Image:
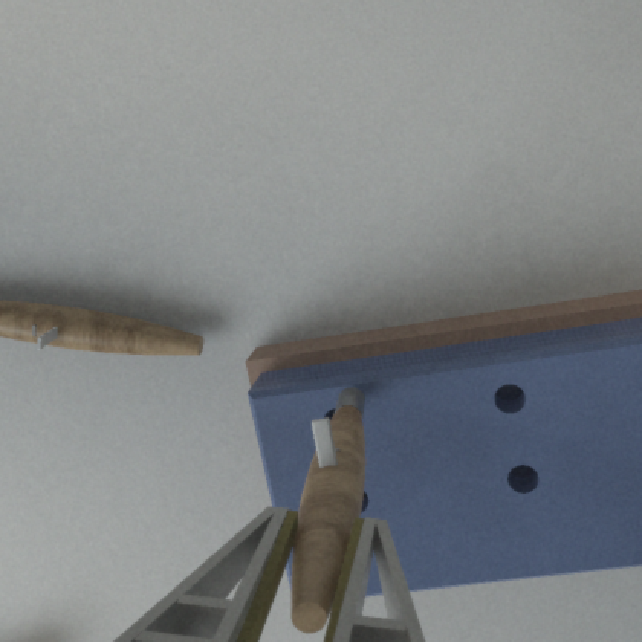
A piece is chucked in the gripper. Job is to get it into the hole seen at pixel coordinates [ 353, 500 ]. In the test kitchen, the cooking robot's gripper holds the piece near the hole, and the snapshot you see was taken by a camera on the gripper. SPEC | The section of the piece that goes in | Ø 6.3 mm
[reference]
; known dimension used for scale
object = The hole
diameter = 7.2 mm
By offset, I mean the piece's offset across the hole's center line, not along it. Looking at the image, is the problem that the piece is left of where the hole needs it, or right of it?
It's left of it.

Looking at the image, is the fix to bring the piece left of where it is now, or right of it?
The fix is to bring it right.

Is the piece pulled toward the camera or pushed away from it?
pulled

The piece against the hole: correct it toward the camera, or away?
away

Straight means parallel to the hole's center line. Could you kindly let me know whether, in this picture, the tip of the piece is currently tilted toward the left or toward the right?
The tip is tilted toward the left.

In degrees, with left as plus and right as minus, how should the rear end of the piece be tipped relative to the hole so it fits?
+4°

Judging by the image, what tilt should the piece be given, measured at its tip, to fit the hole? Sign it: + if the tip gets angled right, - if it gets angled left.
4°
